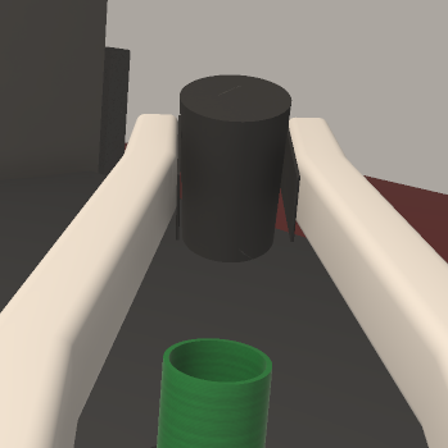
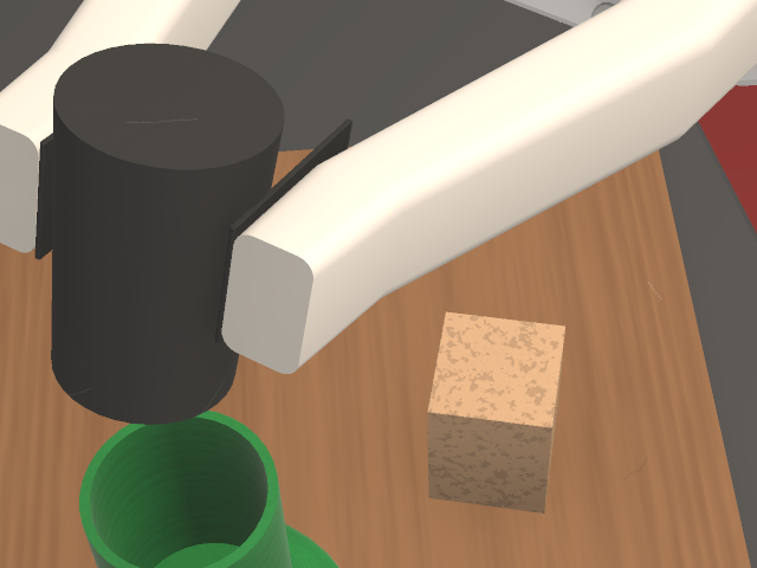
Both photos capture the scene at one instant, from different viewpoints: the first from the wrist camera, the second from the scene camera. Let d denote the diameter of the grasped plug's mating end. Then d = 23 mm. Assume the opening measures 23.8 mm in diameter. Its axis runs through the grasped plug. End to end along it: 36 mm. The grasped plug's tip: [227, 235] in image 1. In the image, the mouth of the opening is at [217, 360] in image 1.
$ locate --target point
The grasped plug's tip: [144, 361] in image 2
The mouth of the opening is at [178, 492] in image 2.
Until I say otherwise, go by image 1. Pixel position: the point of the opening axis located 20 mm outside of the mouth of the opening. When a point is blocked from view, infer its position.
[224, 281]
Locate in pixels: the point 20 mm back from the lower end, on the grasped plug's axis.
[231, 162]
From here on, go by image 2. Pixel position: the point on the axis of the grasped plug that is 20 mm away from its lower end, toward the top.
[158, 226]
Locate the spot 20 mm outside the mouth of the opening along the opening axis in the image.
[158, 411]
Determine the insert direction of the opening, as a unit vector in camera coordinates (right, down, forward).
[0.03, 0.60, 0.80]
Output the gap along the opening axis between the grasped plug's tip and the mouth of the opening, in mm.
31.4
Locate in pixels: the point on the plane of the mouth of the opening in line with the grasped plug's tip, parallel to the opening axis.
[177, 494]
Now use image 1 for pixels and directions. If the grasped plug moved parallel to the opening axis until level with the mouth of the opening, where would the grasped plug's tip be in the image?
[217, 359]
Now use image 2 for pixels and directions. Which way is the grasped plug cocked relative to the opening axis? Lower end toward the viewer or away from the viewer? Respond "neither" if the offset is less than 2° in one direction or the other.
Toward
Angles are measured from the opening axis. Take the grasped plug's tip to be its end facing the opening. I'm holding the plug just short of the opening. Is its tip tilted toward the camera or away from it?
Toward the camera.
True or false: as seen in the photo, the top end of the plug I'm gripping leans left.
False
